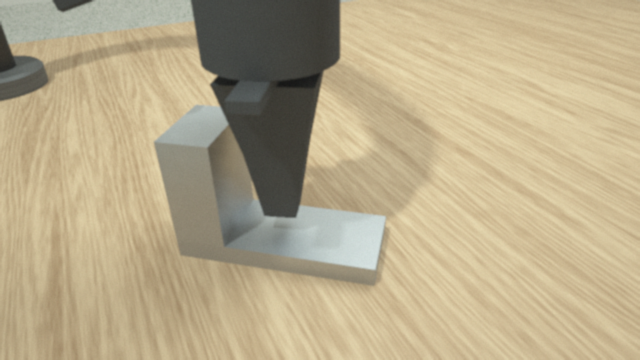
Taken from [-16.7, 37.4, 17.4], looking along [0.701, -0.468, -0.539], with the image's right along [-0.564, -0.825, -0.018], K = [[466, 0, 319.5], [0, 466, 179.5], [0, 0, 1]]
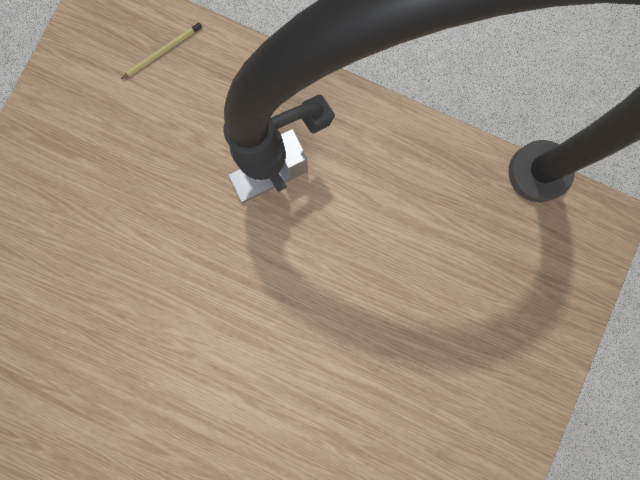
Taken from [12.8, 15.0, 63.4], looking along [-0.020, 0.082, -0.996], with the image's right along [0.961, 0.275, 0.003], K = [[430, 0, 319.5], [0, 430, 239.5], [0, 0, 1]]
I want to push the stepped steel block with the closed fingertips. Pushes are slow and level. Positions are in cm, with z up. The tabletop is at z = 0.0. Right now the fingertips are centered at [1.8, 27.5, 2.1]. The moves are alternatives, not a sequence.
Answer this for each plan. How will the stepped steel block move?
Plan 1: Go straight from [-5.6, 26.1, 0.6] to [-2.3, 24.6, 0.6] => It slides, and turns counterclockwise by about 20° (seen from above).
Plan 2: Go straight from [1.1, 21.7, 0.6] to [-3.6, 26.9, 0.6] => It slides, and turns clockwise by about 40° (seen from above).
